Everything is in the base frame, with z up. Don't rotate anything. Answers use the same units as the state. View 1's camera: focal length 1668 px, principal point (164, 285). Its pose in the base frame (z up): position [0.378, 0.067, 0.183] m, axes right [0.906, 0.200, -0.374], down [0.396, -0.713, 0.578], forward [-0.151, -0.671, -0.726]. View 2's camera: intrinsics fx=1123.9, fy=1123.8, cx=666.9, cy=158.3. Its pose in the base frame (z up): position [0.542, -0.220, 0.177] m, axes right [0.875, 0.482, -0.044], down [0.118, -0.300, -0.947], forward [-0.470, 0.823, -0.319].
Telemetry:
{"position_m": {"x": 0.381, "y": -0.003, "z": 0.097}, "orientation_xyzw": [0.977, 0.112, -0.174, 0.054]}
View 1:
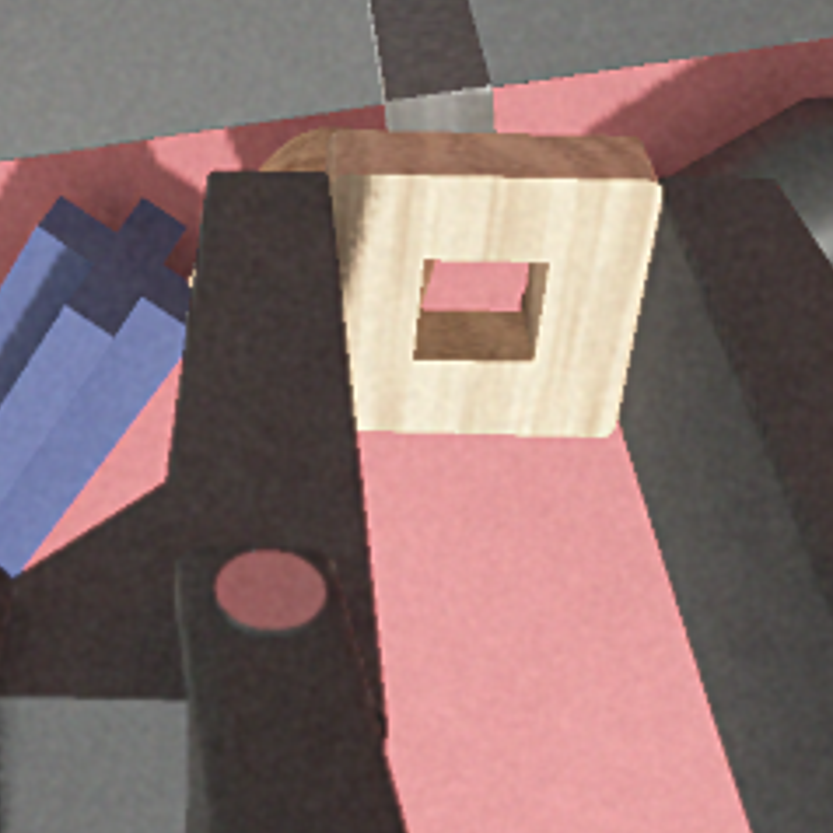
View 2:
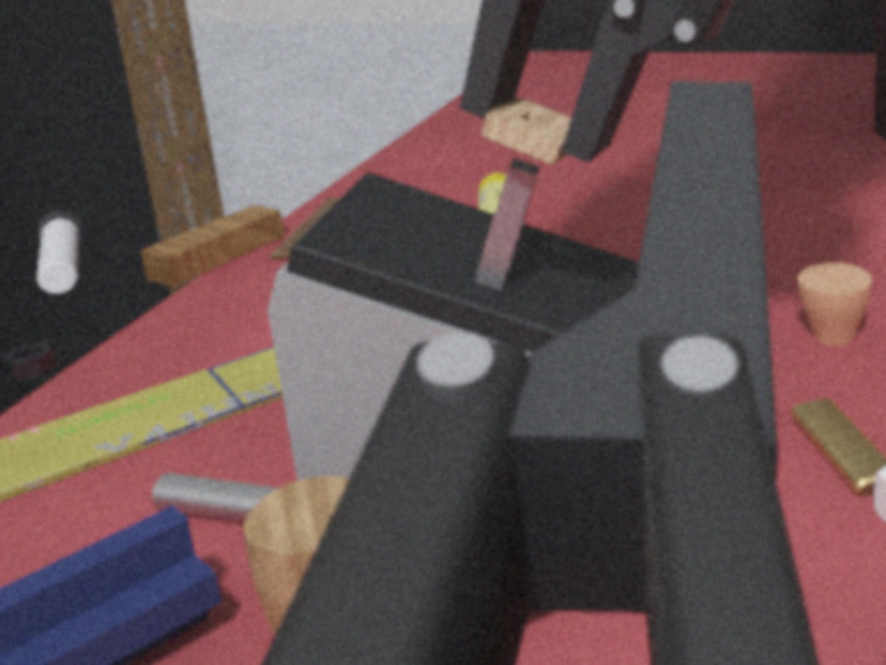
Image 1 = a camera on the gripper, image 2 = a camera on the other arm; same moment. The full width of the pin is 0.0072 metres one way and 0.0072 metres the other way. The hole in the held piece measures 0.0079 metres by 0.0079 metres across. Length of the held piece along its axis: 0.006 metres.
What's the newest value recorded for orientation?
[0.977, 0.112, -0.174, 0.054]

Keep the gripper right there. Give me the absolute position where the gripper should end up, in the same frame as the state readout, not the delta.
{"x": 0.381, "y": -0.003, "z": 0.097}
